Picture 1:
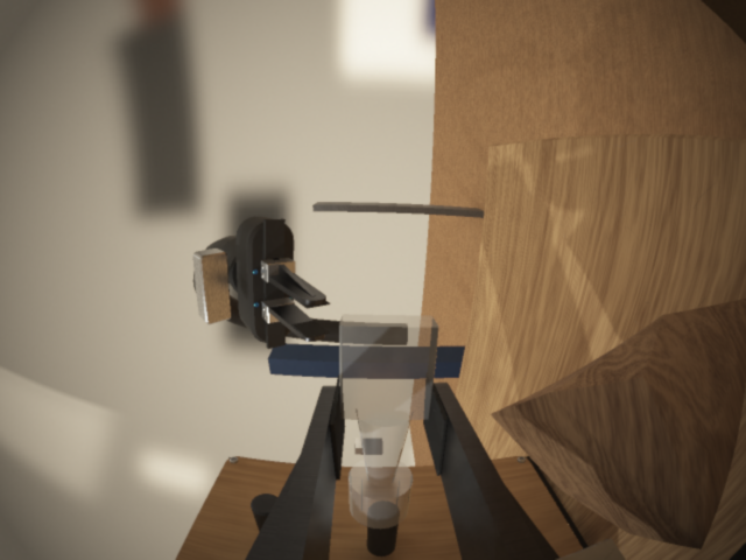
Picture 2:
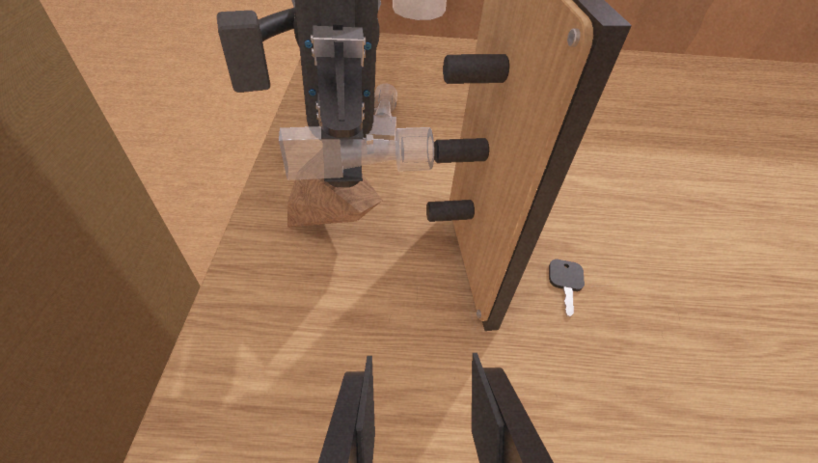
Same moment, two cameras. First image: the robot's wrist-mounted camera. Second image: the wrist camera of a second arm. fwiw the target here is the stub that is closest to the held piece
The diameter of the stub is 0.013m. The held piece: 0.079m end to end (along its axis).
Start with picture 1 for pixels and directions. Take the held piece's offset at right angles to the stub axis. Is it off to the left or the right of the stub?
left
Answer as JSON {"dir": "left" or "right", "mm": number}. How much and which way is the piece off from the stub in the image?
{"dir": "left", "mm": 2.0}
